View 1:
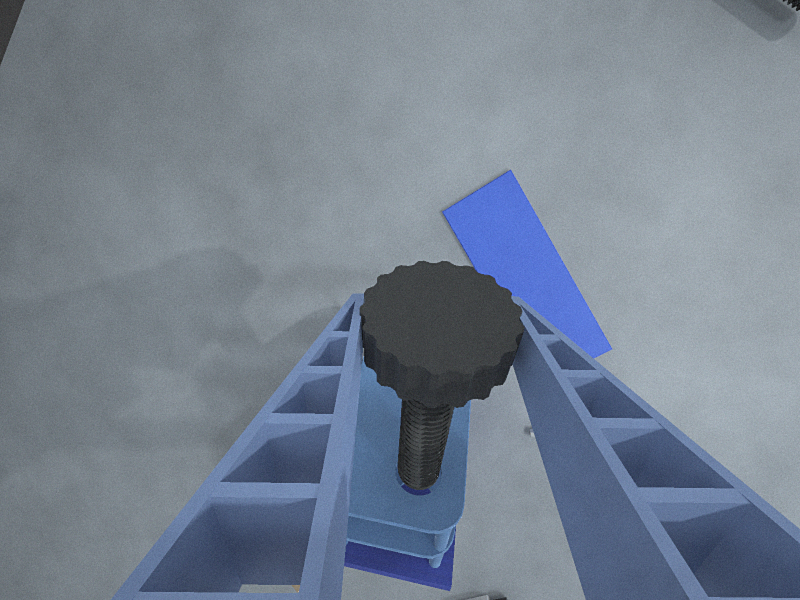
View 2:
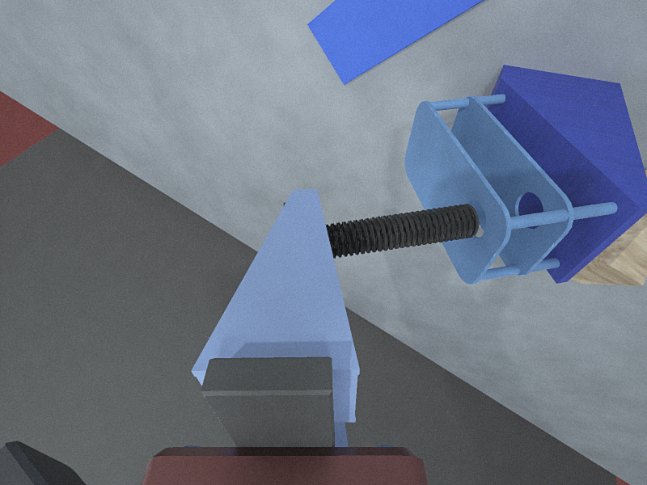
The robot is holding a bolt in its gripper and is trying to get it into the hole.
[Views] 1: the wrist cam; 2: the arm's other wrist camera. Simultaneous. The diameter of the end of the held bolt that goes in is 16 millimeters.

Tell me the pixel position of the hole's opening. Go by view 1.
[418, 471]
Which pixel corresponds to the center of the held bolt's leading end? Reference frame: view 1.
[418, 469]
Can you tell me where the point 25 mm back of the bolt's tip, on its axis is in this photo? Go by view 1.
[423, 434]
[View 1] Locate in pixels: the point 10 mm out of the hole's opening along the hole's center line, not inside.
[420, 459]
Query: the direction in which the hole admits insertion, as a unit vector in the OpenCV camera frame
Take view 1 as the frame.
[-0.02, 0.74, 0.67]
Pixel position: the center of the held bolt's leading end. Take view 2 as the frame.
[469, 220]
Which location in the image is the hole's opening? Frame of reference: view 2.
[474, 219]
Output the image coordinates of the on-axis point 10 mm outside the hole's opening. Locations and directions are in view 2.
[453, 222]
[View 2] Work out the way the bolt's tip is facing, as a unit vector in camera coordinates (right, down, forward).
[0.98, -0.15, 0.10]
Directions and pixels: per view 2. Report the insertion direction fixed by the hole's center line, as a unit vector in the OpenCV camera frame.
[0.98, -0.15, 0.10]
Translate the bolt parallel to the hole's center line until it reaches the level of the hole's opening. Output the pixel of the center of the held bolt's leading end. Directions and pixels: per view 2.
[474, 219]
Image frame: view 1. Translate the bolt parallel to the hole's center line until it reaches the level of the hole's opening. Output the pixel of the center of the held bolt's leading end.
[418, 472]
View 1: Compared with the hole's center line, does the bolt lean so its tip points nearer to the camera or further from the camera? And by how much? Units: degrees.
0 degrees
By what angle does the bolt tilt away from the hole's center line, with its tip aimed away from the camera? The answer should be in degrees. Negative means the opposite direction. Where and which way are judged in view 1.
0
